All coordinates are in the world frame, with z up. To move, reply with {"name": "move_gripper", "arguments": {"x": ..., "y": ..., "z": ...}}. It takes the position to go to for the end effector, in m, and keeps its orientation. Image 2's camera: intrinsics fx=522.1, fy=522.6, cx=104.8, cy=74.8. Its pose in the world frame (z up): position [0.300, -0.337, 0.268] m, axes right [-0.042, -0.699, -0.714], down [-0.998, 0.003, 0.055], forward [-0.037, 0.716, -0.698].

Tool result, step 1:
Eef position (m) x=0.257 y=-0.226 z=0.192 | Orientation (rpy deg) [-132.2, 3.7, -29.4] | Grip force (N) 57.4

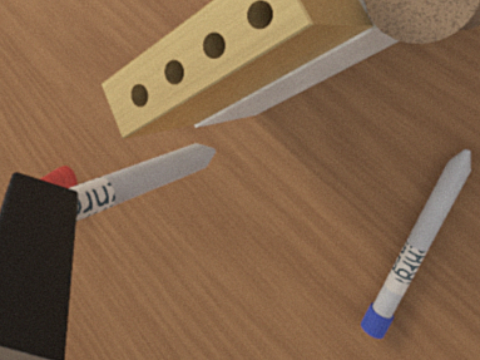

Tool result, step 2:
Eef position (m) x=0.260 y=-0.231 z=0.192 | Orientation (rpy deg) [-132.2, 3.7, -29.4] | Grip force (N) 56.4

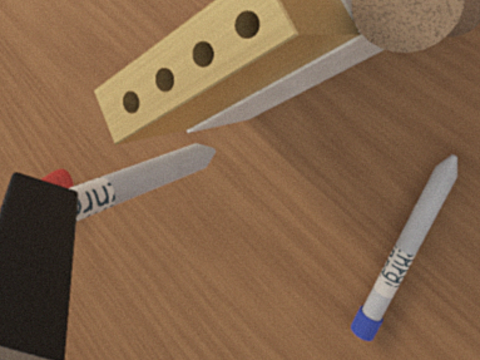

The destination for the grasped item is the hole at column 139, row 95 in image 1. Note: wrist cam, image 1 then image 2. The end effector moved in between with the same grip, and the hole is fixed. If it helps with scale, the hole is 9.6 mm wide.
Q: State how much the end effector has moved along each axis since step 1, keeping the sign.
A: x=0.003 y=-0.005 z=0.000
